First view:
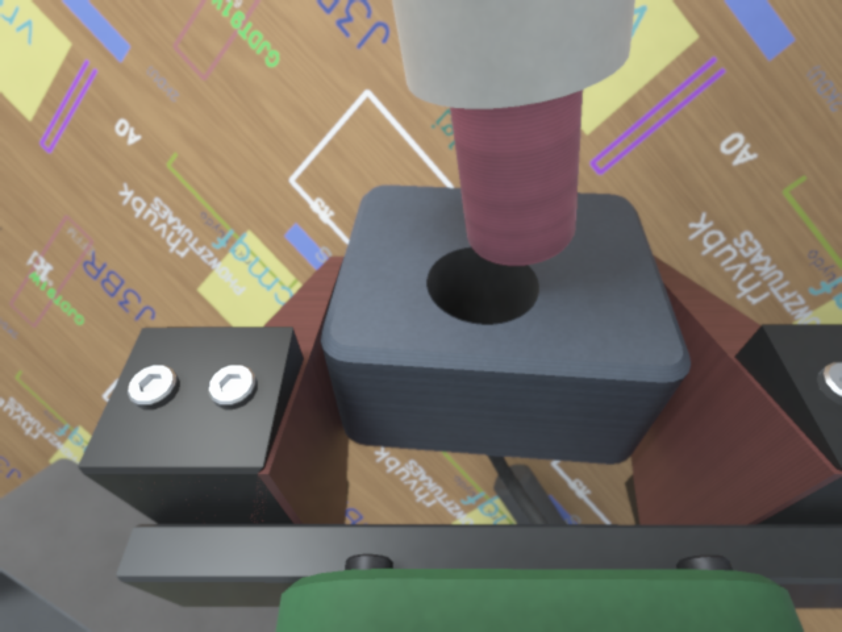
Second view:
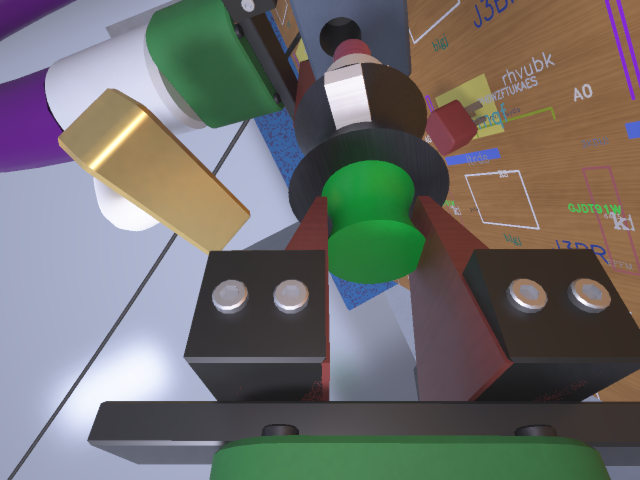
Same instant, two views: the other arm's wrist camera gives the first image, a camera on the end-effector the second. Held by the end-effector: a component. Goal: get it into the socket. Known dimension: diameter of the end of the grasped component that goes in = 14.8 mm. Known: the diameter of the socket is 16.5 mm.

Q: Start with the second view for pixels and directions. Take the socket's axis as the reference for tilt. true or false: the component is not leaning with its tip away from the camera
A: false
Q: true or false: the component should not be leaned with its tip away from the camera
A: true
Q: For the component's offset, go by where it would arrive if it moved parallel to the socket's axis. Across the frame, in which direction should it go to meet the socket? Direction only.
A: left
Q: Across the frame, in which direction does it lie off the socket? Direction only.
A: right
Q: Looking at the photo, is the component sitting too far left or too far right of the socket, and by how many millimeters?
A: Too far right, 4 mm
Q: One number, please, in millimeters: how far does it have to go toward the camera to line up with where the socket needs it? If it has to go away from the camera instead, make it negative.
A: +4 mm
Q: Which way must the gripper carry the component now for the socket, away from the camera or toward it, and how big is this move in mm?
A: Toward the camera, 4 mm.
